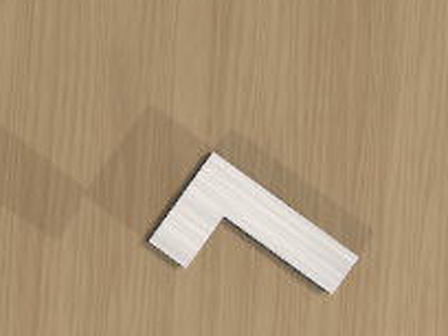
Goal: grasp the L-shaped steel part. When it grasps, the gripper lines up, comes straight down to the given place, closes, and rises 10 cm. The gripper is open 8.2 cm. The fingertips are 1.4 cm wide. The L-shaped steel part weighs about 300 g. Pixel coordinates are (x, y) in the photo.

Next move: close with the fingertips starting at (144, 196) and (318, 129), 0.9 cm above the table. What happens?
It slips out as the fingers close.
